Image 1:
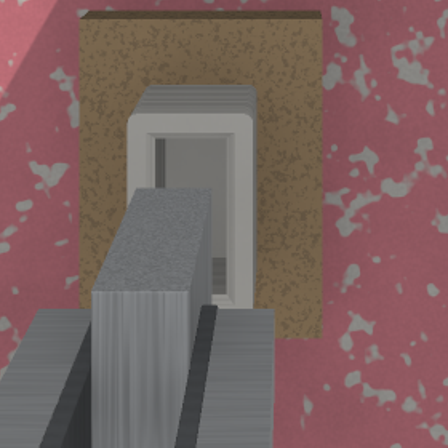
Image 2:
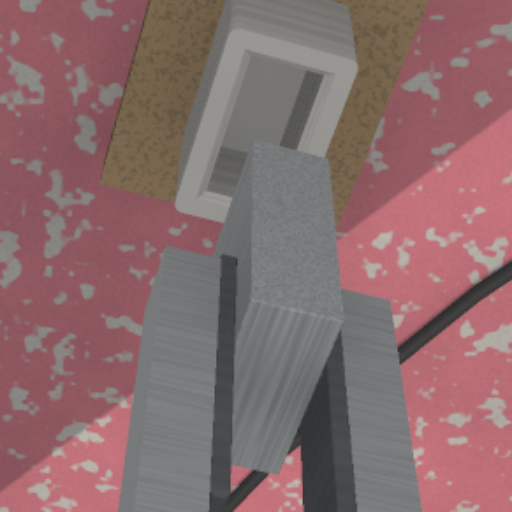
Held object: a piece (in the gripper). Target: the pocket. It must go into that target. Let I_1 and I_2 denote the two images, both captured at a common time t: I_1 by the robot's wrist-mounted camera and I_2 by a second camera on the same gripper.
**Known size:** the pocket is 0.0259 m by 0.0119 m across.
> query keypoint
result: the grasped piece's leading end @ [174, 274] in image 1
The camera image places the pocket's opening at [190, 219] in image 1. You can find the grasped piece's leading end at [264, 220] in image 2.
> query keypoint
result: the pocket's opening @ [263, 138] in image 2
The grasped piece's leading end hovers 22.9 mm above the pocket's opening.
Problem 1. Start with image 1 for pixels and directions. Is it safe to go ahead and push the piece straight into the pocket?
Yes. It's lined up and straight, so guide it straight in.
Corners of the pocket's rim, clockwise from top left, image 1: [154, 140], [226, 140], [226, 297], [154, 297]
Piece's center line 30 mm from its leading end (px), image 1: [146, 378]
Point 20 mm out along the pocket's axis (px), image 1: [177, 267]
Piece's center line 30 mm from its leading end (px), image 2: [265, 359]
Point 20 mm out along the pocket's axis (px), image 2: [263, 207]
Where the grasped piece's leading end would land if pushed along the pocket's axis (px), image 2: [264, 139]
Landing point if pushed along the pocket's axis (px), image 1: [189, 218]
